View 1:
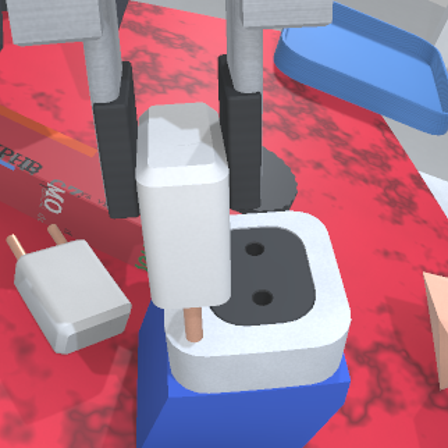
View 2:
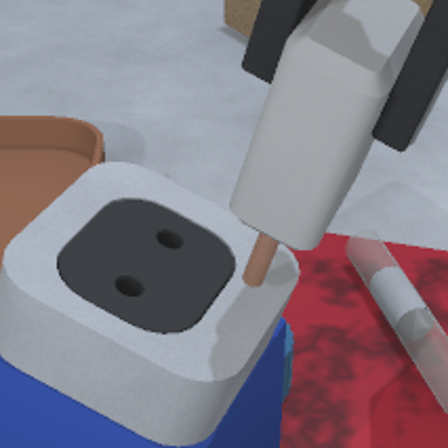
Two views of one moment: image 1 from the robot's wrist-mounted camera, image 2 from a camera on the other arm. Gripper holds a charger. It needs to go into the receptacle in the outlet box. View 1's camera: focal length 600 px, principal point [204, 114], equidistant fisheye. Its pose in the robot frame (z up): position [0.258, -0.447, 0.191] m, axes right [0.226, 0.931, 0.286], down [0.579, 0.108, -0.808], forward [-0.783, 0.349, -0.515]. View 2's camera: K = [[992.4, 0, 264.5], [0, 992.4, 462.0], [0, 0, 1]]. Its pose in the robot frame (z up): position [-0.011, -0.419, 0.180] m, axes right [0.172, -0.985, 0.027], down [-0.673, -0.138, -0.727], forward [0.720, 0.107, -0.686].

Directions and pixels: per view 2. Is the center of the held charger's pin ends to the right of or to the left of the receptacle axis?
Right

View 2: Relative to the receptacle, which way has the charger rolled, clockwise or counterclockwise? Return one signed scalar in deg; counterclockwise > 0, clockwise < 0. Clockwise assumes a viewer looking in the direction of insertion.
1

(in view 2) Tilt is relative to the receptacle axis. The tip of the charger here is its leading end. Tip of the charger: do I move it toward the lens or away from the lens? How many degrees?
Toward the lens, 5°

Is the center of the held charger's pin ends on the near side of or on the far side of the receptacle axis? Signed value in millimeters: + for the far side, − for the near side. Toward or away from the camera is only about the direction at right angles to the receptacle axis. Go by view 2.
11.6

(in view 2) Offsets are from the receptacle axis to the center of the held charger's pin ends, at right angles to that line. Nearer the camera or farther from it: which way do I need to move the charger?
Nearer the camera.

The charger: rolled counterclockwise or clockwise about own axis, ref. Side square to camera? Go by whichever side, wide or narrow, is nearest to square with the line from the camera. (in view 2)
Clockwise
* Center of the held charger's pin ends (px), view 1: [192, 310]
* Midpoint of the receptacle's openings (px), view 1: [258, 272]
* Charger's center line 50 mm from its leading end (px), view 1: [180, 150]
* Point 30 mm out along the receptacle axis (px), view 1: [261, 194]
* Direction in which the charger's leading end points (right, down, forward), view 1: [0.04, 0.88, 0.48]
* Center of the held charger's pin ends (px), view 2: [268, 254]
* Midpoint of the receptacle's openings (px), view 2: [150, 261]
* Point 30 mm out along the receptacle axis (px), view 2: [190, 135]
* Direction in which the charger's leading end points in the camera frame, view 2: [-0.29, 0.55, 0.78]
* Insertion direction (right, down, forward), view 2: [-0.32, 0.61, 0.73]
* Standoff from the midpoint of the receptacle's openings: 4.0 mm
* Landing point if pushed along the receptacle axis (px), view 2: [262, 268]
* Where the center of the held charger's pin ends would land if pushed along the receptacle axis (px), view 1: [193, 319]

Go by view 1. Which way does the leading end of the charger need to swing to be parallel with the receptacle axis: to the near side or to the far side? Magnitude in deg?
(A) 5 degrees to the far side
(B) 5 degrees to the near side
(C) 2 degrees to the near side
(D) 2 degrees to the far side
A

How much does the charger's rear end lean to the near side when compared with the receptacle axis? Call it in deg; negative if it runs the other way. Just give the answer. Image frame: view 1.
-5
